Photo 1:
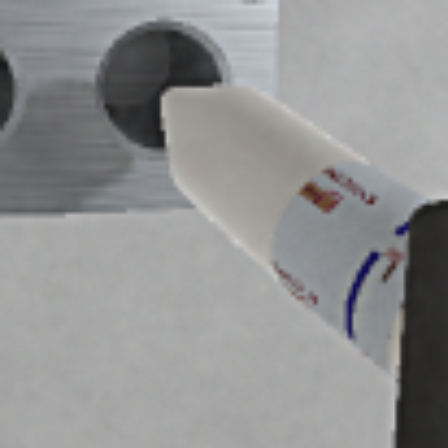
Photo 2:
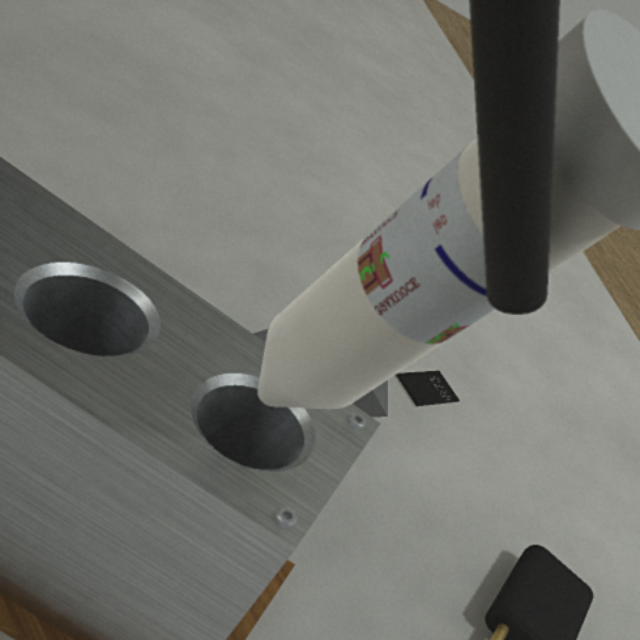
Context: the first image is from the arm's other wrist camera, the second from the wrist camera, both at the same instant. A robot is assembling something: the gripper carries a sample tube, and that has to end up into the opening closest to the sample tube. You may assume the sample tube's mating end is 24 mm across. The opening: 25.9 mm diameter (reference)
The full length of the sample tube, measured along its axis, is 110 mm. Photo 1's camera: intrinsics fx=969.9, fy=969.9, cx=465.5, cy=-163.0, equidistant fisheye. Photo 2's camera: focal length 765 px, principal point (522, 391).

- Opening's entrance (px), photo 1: (165, 91)
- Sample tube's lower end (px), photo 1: (173, 101)
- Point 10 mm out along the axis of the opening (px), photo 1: (176, 100)
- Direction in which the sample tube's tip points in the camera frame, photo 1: [-0.68, -0.17, 0.71]
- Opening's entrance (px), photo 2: (256, 420)
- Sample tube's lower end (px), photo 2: (270, 394)
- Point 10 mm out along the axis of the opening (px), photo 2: (273, 392)
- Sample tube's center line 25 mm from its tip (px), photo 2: (328, 349)
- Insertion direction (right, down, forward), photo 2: [-0.57, 0.65, 0.50]
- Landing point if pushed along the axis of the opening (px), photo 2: (253, 420)
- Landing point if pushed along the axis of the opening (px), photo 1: (163, 92)
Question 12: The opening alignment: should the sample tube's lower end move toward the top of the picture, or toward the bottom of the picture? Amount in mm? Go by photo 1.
0.2 mm up
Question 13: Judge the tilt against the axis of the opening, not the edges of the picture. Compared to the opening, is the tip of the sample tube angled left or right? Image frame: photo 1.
Left.
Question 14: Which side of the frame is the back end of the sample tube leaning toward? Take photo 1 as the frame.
Right
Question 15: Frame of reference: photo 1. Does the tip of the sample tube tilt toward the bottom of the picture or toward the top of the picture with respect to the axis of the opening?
Up
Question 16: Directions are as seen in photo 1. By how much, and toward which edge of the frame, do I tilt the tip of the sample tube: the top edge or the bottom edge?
13° toward the bottom edge
